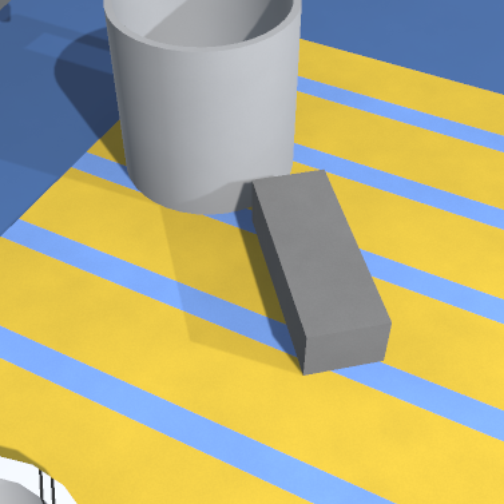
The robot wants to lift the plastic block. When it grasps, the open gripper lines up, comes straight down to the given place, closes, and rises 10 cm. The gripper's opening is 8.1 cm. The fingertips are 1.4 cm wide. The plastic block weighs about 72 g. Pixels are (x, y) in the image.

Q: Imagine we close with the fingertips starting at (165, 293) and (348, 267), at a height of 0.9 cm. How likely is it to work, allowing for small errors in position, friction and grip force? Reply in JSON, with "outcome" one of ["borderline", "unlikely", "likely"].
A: {"outcome": "borderline"}
